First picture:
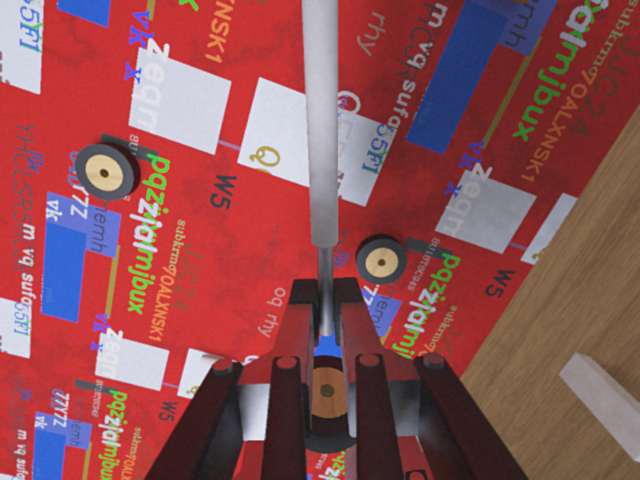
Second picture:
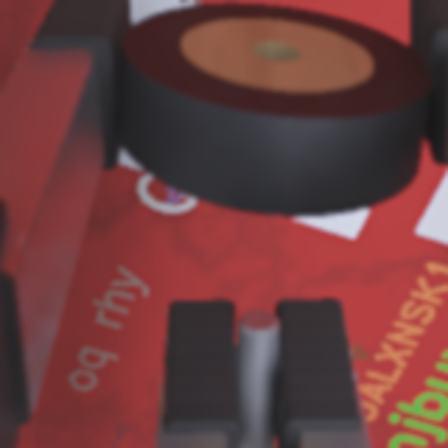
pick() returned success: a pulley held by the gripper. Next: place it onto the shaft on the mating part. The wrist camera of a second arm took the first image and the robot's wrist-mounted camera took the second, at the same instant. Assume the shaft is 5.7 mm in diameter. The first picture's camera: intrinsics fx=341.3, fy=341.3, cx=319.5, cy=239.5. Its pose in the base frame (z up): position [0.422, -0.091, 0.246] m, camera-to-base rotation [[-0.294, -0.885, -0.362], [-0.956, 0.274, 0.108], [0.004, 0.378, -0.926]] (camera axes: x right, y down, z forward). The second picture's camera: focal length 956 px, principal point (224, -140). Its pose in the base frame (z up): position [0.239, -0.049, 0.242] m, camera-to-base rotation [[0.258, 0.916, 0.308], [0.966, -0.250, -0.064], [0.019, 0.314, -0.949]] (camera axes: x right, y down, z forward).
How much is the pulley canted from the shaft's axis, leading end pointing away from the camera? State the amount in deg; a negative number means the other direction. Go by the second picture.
-4
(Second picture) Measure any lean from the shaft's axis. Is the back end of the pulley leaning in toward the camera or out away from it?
away
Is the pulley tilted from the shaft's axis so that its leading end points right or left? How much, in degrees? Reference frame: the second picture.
Left, 5°
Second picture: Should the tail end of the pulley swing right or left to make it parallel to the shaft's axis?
Left
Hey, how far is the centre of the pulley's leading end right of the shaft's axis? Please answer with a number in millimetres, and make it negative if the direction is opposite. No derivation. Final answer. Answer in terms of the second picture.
0.6
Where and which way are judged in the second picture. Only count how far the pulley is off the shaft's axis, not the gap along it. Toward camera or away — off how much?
3.3 mm toward the camera.
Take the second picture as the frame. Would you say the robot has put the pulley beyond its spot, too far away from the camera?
No
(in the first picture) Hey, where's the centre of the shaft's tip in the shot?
(326, 332)
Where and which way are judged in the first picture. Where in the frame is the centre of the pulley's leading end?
(327, 390)
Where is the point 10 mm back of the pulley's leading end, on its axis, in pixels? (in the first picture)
(325, 404)
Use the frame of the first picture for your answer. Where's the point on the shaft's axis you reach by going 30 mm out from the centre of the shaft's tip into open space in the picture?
(327, 384)
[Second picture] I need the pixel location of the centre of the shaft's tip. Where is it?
(258, 319)
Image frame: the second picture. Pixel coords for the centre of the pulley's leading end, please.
(267, 139)
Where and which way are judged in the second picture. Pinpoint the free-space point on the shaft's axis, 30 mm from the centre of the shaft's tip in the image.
(263, 123)
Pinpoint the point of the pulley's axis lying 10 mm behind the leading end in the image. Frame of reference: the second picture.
(275, 66)
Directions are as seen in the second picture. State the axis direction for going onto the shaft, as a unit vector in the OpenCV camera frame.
[-0.01, 0.97, 0.23]
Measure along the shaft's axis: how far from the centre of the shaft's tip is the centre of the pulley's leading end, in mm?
29.5 mm
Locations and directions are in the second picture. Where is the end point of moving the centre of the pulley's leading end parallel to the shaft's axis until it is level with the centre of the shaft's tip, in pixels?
(262, 336)
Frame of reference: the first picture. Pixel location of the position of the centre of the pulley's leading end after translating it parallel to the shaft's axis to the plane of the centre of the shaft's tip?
(325, 338)
